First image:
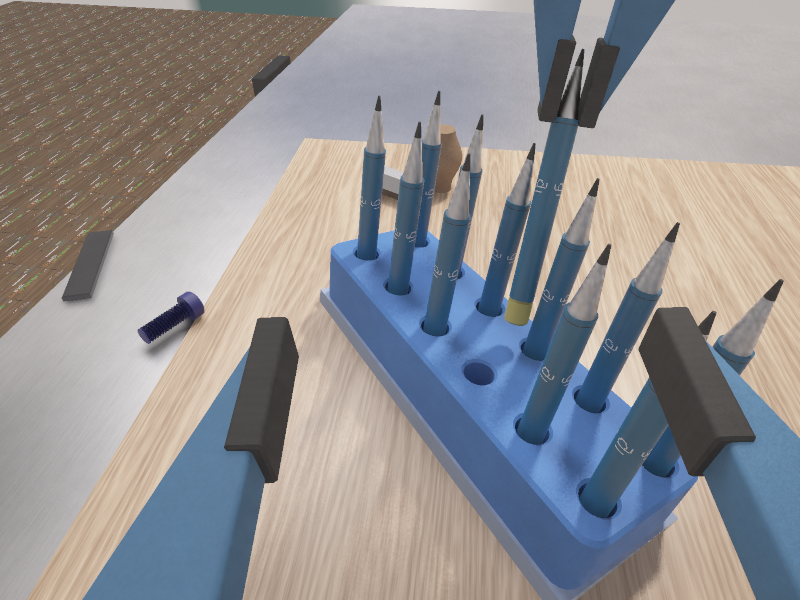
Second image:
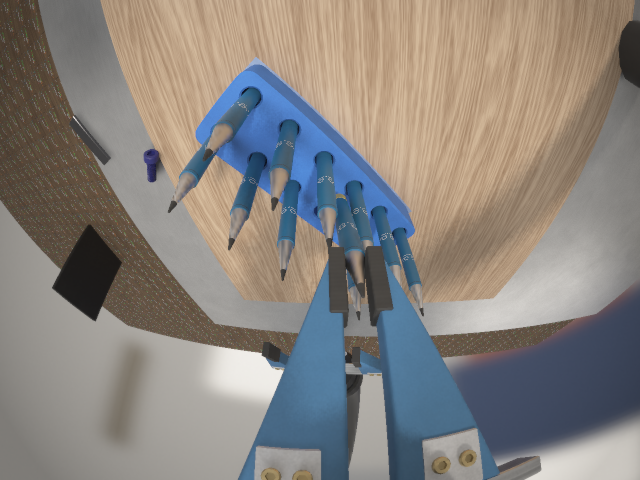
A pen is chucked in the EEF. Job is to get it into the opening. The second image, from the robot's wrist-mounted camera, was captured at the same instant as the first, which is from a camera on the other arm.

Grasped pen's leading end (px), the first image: (515, 322)
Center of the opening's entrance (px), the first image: (479, 371)
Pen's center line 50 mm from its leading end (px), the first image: (543, 208)
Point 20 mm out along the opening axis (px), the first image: (489, 336)
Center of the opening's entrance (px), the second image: (322, 212)
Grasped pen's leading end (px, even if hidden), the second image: (338, 200)
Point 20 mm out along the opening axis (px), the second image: (322, 229)
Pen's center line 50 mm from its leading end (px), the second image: (346, 227)
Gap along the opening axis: 13.1 mm
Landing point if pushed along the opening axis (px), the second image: (337, 189)
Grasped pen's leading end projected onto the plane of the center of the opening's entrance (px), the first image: (508, 344)

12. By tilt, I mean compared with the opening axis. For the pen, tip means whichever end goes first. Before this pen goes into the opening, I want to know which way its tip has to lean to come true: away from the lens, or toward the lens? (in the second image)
Toward the lens

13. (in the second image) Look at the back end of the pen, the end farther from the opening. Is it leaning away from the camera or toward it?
Toward it

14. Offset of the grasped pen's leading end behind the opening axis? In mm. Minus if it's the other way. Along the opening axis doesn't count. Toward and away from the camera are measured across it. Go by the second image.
-20.6

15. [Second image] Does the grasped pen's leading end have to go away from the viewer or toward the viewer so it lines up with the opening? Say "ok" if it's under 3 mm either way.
Away

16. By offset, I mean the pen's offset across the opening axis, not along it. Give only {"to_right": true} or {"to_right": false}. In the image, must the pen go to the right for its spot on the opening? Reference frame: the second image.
{"to_right": false}
